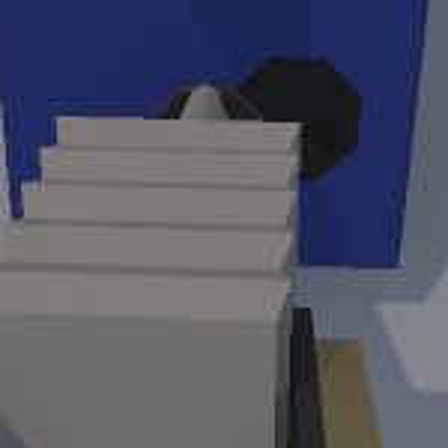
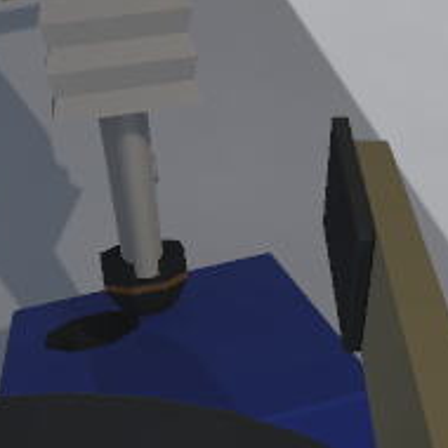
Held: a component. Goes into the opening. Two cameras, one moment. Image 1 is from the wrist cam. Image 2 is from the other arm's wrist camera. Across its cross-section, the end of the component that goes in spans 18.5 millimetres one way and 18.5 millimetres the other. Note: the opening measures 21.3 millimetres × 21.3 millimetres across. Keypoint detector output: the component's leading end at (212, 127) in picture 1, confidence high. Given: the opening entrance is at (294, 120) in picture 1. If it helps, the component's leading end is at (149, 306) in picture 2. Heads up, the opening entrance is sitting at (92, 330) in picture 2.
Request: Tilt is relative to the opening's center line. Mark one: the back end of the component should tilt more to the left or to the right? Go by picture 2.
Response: left

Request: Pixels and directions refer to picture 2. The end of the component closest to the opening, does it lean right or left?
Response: It leans left.

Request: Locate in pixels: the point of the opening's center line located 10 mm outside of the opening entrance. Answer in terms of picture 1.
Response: (297, 145)

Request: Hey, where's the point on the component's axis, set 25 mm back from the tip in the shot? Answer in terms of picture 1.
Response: (197, 194)

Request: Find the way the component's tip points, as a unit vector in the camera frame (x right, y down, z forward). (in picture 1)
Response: [0.07, -0.55, 0.83]

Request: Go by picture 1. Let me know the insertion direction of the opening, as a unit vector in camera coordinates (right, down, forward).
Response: [0.00, -0.56, 0.83]

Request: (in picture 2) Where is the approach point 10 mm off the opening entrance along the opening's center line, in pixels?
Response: (83, 288)

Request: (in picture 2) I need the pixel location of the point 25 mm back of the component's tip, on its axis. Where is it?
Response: (134, 199)

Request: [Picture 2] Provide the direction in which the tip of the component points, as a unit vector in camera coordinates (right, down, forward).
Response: [0.12, 0.98, 0.18]

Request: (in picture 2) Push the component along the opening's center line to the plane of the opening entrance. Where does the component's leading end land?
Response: (151, 315)

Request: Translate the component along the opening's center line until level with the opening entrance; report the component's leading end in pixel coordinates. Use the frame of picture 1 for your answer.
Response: (212, 122)
